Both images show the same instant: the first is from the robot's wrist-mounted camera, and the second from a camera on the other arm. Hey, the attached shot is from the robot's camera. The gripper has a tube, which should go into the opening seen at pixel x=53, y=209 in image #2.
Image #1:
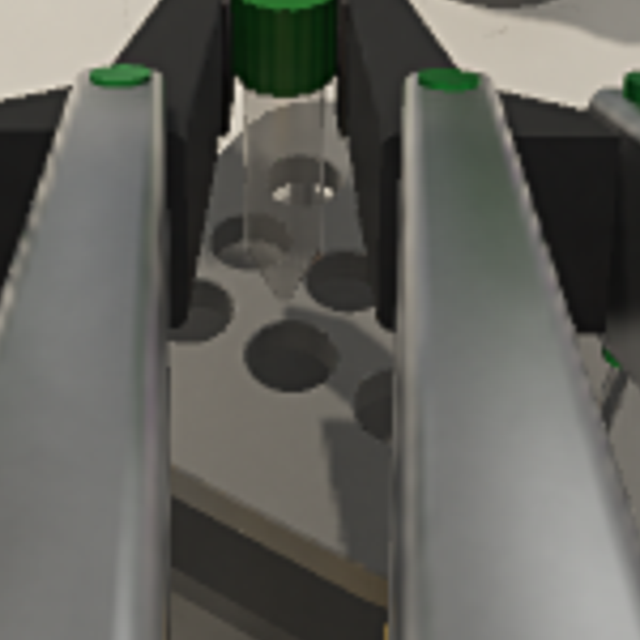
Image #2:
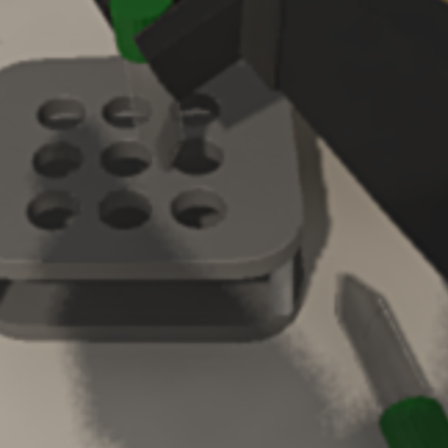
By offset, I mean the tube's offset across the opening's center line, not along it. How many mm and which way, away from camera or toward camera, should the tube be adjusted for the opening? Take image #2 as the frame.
7.5 mm toward the camera.

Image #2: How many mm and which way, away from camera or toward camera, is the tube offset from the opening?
7.5 mm away from the camera.

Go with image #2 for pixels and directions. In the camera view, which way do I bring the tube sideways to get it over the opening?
To the left

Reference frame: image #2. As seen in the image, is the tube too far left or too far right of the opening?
Too far right

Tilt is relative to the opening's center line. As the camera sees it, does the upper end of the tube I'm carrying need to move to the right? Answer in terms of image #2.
Yes

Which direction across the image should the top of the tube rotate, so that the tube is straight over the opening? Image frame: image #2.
Right

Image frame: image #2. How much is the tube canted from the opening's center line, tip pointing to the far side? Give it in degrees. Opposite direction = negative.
1

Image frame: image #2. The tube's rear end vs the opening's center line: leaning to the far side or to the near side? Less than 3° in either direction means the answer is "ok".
ok
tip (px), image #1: [283, 294]
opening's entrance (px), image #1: [303, 179]
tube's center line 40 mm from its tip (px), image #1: [284, 40]
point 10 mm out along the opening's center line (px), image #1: [304, 128]
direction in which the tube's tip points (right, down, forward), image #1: [0.00, 0.86, 0.51]
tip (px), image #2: [164, 166]
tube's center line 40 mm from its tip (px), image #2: [144, 29]
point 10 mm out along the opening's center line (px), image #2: [47, 177]
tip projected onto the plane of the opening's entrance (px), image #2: [165, 173]
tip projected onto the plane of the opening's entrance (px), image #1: [283, 305]

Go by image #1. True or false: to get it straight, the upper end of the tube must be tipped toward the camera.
True

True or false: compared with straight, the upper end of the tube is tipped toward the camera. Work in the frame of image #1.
False
